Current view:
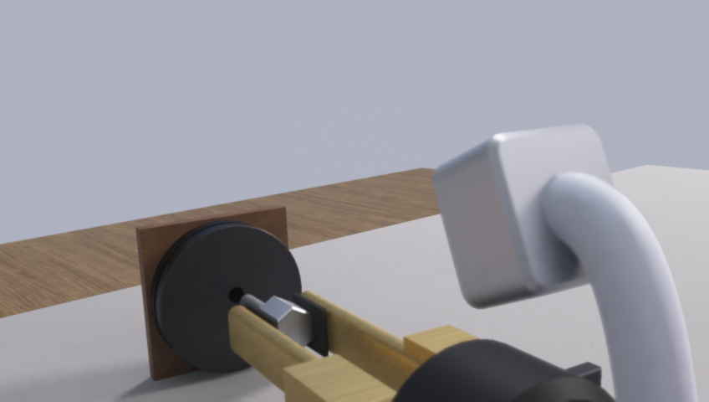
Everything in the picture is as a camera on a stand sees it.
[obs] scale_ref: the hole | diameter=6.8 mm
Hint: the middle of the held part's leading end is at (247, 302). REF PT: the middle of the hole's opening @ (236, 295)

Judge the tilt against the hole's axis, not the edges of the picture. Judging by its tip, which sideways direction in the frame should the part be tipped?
Right

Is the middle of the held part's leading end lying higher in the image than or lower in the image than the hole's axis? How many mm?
0.1 mm lower

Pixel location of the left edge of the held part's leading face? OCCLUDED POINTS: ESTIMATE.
(239, 303)

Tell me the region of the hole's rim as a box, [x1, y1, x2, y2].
[228, 287, 244, 303]

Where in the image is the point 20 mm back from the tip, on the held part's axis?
(270, 317)

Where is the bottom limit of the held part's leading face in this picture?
(247, 310)

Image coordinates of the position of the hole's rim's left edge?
(228, 296)

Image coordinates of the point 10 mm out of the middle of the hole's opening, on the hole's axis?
(245, 301)

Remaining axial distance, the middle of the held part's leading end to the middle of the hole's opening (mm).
11.4 mm

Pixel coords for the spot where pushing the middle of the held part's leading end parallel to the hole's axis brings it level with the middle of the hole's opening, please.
(236, 295)

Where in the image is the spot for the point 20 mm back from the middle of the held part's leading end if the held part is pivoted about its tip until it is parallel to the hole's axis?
(267, 315)

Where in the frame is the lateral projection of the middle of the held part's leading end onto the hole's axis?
(247, 302)
